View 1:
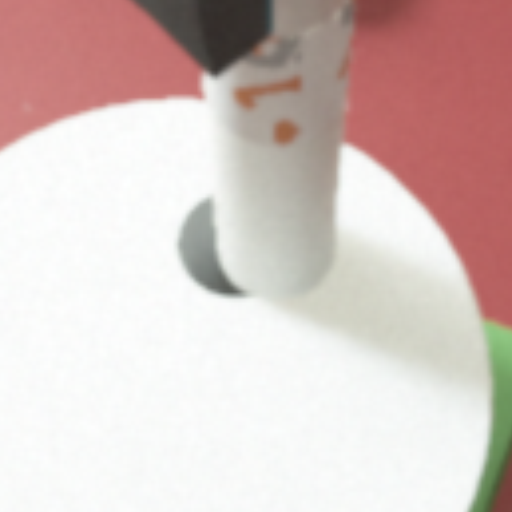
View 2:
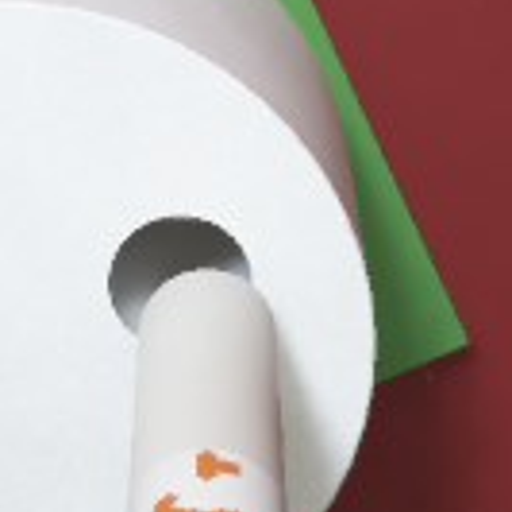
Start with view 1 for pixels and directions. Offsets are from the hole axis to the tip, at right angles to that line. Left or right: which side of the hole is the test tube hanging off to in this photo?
right

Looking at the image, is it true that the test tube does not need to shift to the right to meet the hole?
Yes

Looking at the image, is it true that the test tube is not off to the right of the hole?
No

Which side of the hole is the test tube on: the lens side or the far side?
the lens side
